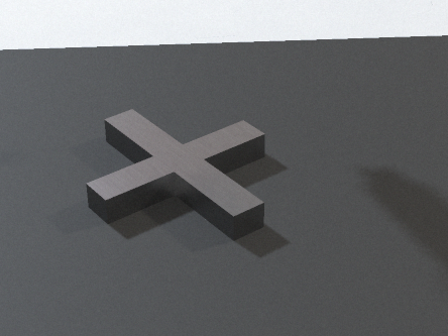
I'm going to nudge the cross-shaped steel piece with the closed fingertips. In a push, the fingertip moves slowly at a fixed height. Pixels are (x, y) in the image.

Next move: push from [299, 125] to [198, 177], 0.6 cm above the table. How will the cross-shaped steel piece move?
It slides, and turns clockwise by about 20° (seen from above).
